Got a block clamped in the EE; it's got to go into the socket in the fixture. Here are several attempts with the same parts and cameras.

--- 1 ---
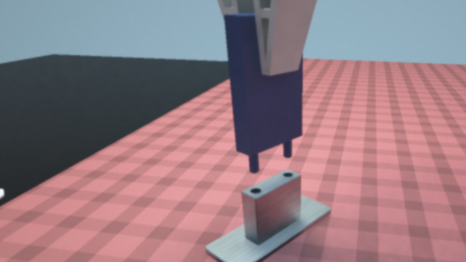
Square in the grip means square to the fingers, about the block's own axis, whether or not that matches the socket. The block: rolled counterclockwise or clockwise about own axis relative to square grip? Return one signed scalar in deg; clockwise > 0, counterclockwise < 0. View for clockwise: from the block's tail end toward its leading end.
0
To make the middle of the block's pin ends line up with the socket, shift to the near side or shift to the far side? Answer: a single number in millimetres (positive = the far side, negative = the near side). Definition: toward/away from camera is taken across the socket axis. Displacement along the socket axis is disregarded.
0.0
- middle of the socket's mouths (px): (272, 182)

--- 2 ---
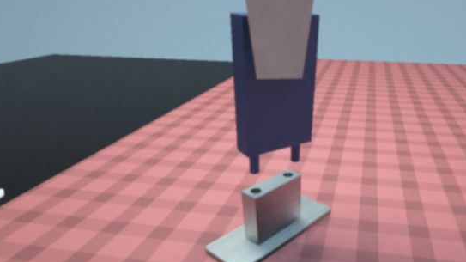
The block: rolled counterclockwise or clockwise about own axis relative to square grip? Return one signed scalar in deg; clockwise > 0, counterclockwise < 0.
-29
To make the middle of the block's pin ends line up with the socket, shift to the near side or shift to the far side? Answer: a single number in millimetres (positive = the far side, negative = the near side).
3.6
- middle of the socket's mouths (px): (272, 182)

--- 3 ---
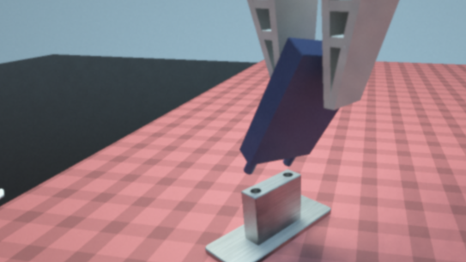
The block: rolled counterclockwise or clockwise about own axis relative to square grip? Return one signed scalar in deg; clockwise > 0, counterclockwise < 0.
10
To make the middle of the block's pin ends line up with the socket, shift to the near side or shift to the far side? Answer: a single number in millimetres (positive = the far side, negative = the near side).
2.9
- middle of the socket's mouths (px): (272, 182)

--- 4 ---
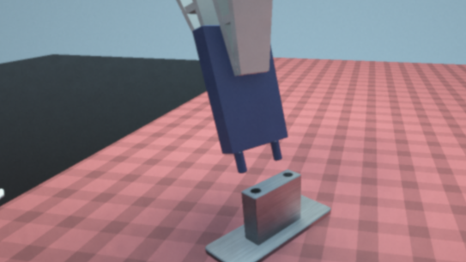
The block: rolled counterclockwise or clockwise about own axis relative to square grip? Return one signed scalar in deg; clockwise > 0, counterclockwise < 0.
4
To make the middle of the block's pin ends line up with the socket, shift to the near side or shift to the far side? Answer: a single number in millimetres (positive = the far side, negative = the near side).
-6.0
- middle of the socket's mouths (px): (272, 182)

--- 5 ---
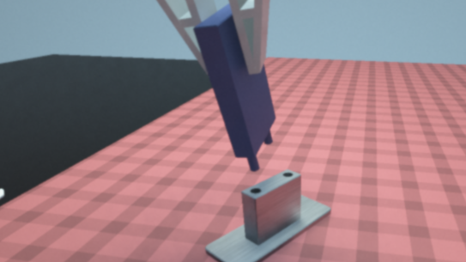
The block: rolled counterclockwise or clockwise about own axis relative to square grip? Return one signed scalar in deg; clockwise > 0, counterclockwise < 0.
9
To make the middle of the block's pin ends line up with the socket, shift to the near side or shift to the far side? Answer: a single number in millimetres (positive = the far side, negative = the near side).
-5.3
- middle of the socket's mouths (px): (272, 182)

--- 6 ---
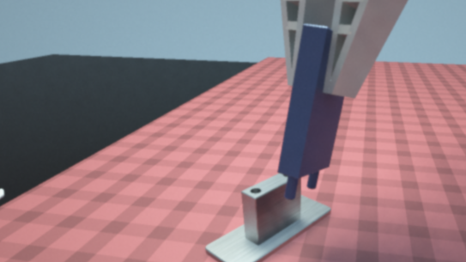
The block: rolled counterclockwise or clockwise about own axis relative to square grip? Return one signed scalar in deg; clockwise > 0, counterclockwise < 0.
-15
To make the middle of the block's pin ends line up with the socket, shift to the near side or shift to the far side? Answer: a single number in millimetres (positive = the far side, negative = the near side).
20.7
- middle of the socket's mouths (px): (272, 182)

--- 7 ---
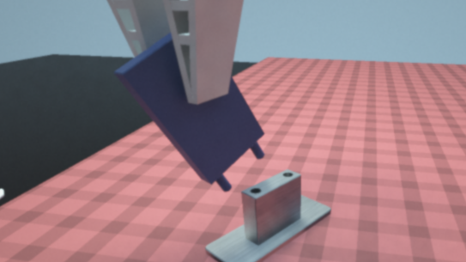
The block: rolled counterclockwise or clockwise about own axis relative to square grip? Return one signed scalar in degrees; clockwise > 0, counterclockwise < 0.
14
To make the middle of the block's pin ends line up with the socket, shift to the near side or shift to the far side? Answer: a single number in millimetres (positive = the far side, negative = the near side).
2.6
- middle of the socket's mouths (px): (272, 182)

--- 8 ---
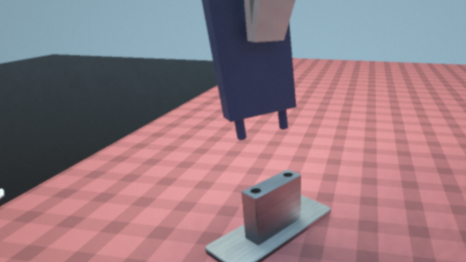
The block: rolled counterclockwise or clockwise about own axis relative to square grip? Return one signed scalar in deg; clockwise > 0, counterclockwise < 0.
19
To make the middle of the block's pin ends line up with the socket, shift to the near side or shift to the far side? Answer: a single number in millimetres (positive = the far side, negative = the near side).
-11.1
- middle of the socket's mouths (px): (272, 182)
